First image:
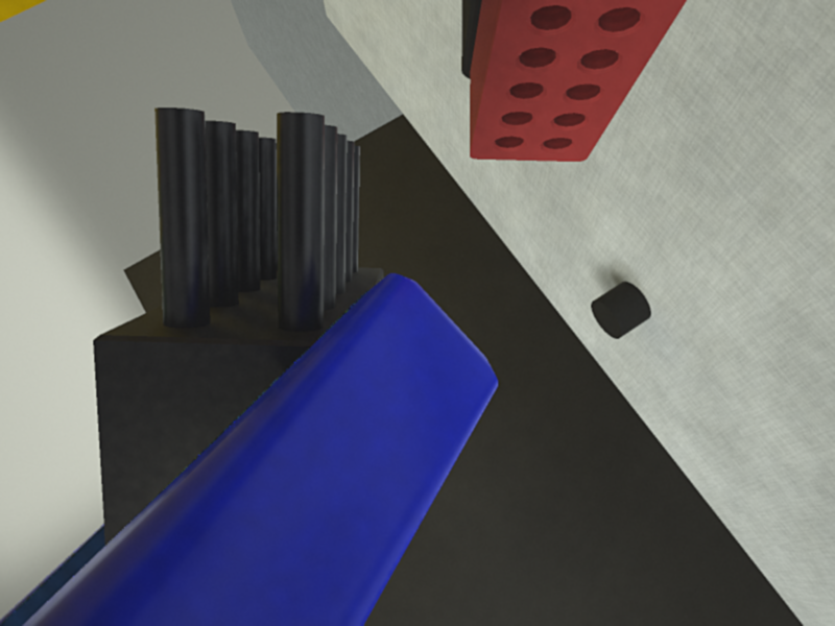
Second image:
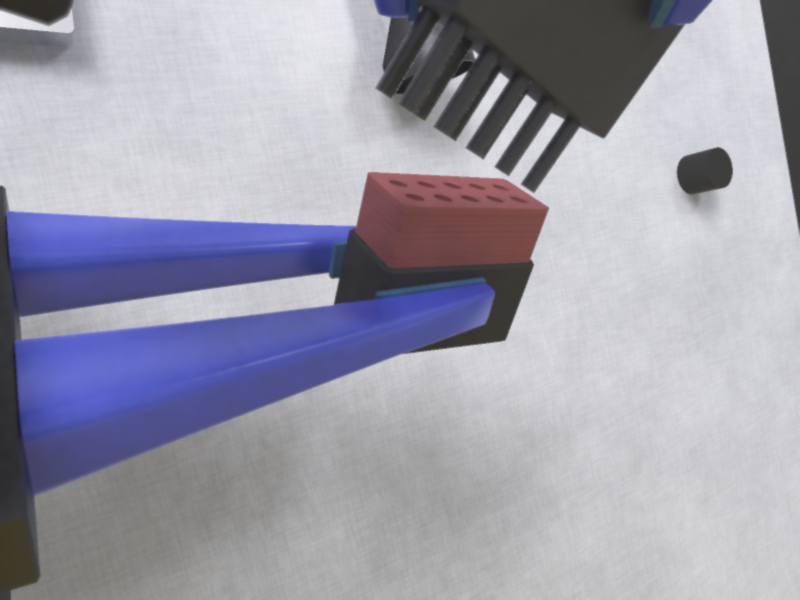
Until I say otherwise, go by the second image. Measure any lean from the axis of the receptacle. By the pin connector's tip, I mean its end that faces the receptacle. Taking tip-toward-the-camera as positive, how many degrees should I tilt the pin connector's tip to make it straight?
-14 degrees
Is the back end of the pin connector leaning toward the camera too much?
No
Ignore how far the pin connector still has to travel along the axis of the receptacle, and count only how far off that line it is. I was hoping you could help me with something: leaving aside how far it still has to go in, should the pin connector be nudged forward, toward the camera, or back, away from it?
back
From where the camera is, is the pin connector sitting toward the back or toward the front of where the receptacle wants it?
front
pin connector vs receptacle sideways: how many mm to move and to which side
3 mm, right
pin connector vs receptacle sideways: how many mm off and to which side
3 mm, left
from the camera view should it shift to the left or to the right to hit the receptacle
to the right
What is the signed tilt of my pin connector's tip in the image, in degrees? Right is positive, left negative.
-17°
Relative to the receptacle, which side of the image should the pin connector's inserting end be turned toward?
Right
